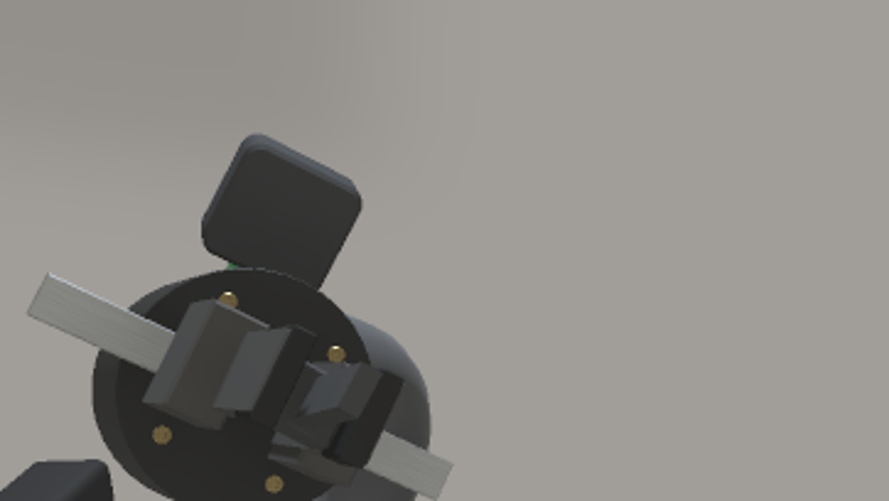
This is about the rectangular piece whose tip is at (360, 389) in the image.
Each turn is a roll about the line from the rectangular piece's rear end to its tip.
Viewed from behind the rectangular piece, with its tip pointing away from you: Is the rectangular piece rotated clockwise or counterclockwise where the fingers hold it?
Counterclockwise

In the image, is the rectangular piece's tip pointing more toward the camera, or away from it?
Toward

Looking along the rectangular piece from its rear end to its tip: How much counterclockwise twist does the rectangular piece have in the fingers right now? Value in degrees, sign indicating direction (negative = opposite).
4
